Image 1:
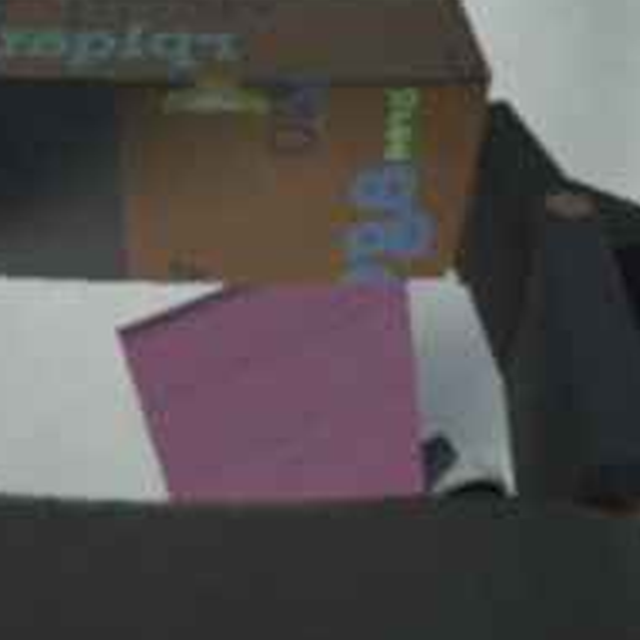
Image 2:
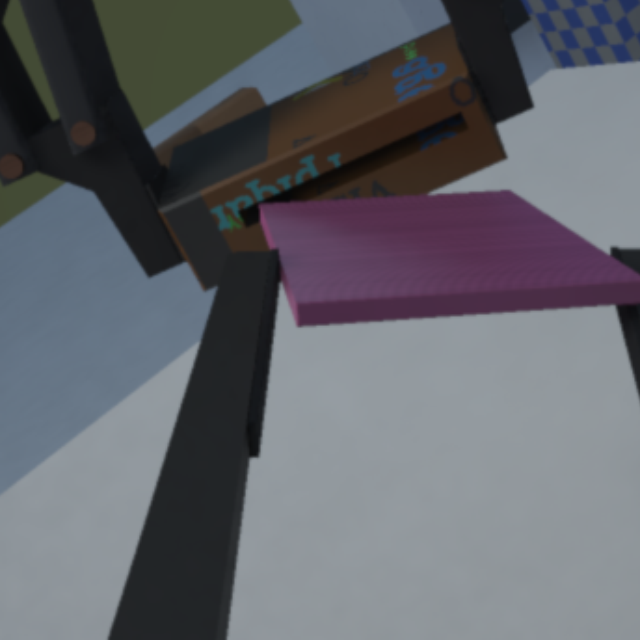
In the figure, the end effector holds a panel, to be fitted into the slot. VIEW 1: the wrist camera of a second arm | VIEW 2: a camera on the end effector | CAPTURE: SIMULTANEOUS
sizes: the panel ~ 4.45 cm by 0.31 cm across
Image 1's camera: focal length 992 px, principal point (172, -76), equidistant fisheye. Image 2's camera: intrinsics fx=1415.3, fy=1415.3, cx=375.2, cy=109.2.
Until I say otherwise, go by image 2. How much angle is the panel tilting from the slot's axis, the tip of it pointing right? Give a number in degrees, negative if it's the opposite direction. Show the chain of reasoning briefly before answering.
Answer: Tip at (386, 205)
50 mm back along its center line: (438, 263)
If it were straight, that would be at (403, 344)
The difference has a component of 42.3 px right
At about 7.03 px/mm, that's 42.3 / 7.03 = 6.0 mm
Its rear end leans asin(6.0 / 50) = 7° that way, so its tip points left
Answer: -7

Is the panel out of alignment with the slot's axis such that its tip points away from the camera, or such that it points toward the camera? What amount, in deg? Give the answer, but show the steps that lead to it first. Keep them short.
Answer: Tip at (386, 205)
50 mm back along its center line: (438, 263)
If it were straight, that would be at (403, 344)
The difference has a component of 71.8 px toward the camera
At about 6.29 px/mm, that's 71.8 / 6.29 = 11.4 mm
Its rear end leans asin(11.4 / 50) = 13° that way, so its tip points away from the camera
Answer: 13 degrees away

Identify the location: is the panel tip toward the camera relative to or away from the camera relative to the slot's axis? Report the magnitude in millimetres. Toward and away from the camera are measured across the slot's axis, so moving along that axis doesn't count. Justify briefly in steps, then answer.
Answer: Image 2: tip at (386, 205), slot at (352, 170)
Image 1: tip at (262, 276), slot at (235, 241)
Let g be the gap along the axis, d the offset away from image 2's camera, and s the offset to the right in image 2
s ≈ 5.5 mm
In image 2 it looks 6.5 mm out along the axis: 0.38 g + 0.93 d - 0.03 s = 6.5
In image 1 it looks 4.8 mm out along the axis: 0.7 g - 0.66 d - 0.27 s = 4.8
Solving: g = 11.4 mm, d = 2.5 mm
Answer: 2.5 mm away

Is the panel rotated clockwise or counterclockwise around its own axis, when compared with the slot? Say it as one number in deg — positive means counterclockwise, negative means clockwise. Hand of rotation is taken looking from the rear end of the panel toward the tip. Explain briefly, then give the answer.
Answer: Across its tip, its midline runs from (260, 212) to (509, 198)
Matched to the slot, that would run from (273, 263) to (497, 148)
So it's rolled about 24° clockwise
Answer: -24

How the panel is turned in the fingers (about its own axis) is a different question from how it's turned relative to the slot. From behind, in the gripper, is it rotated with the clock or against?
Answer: against

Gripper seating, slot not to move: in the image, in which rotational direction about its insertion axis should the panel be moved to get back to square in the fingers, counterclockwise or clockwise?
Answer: Clockwise
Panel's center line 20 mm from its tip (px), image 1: (282, 375)
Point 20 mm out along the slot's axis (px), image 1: (231, 336)
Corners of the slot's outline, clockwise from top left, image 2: (237, 211), (461, 111), (469, 129), (246, 228)
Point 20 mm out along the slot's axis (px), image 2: (355, 214)
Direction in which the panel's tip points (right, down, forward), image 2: [-0.14, -0.10, 0.99]
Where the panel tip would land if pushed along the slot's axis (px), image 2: (383, 180)
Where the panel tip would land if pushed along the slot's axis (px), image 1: (266, 219)
